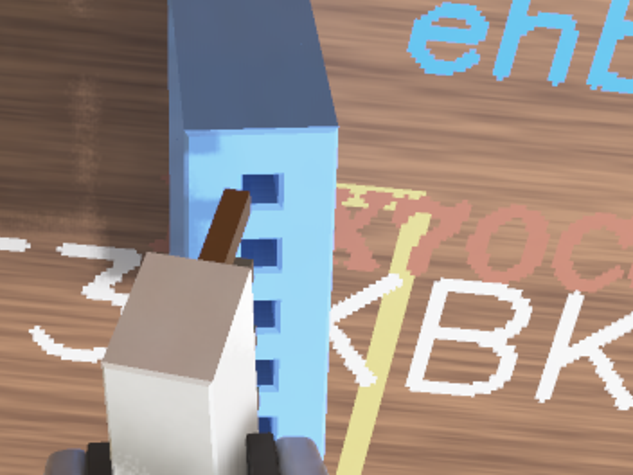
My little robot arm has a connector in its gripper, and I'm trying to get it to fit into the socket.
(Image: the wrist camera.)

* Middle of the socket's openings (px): x=258, y=317
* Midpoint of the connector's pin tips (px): x=244, y=332
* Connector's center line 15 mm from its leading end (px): x=205, y=449
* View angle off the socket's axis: 43°
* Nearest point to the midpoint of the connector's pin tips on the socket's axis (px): x=266, y=375
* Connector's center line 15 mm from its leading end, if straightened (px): x=259, y=454
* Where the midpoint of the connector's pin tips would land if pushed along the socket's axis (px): x=237, y=275
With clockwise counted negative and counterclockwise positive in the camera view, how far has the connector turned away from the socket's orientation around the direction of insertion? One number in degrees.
+3°
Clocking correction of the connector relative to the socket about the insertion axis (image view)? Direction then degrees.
CW 3 deg
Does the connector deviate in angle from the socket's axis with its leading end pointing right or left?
Right
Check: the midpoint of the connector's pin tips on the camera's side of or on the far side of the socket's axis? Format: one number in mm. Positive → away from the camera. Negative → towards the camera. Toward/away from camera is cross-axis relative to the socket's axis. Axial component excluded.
-5.8
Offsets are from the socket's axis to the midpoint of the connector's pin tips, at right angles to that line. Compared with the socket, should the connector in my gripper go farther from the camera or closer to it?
It should go farther from the camera.
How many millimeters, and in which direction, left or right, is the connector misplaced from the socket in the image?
1.5 mm, left
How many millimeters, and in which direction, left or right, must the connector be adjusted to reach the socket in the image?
1.5 mm, right
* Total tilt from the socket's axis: 18°
